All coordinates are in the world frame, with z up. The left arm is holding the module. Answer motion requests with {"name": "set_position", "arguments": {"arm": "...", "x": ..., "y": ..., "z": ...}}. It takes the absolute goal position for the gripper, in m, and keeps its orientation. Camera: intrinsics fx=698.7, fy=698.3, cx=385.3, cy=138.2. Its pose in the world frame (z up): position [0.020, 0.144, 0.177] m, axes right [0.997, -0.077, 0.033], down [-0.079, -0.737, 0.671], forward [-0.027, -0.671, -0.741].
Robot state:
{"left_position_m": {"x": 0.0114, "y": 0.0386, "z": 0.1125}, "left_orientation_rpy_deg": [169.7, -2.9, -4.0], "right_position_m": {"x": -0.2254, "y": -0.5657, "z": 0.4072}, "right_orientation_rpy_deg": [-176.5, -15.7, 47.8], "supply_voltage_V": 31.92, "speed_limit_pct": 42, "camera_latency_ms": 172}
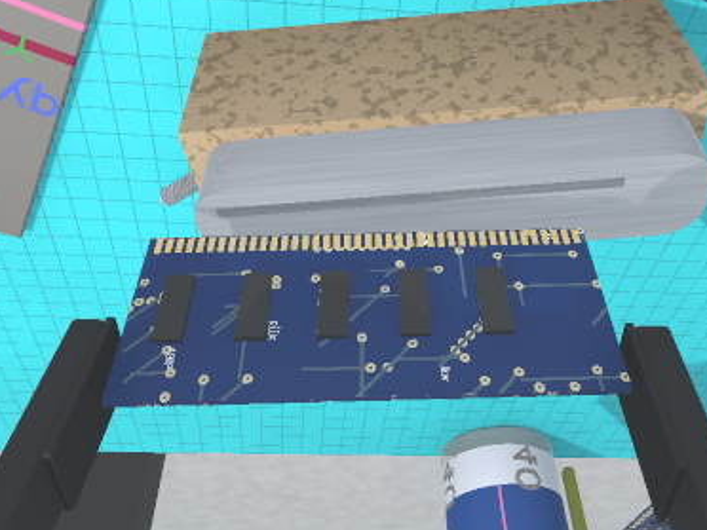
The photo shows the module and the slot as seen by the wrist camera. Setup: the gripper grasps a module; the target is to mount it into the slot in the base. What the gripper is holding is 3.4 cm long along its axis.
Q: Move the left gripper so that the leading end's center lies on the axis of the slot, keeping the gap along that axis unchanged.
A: {"name": "set_position", "arguments": {"arm": "left", "x": 0.0221, "y": 0.0365, "z": 0.1125}}
